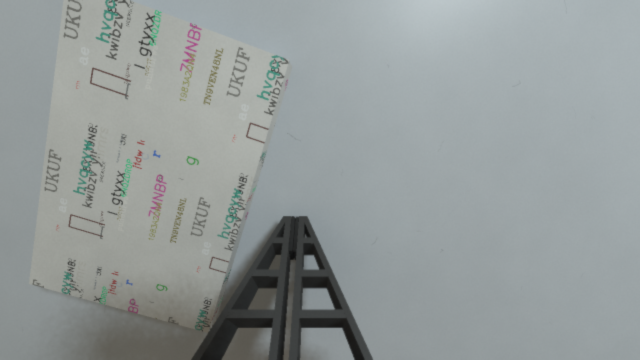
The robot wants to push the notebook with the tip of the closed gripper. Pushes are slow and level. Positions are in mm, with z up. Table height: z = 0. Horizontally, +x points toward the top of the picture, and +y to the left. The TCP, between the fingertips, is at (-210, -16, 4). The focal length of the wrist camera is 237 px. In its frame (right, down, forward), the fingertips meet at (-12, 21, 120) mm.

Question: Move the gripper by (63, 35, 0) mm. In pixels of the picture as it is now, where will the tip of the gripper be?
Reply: (214, 89)

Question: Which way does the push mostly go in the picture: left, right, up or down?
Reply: up

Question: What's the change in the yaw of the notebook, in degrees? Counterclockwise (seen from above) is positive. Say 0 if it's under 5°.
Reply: 25
